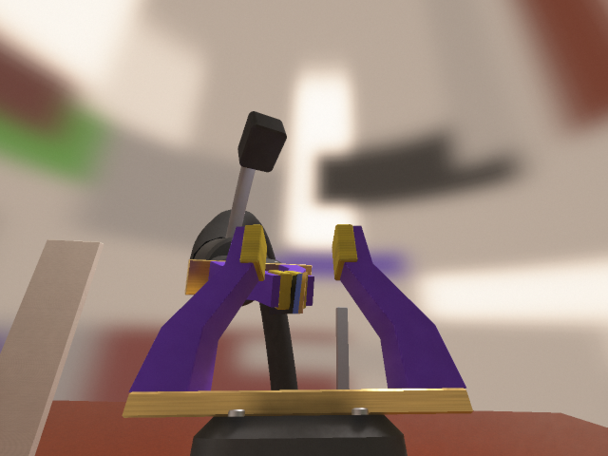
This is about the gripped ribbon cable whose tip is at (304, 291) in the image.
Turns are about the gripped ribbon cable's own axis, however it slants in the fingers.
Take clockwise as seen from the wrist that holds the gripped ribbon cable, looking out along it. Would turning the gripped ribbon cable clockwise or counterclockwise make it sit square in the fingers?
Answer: Clockwise
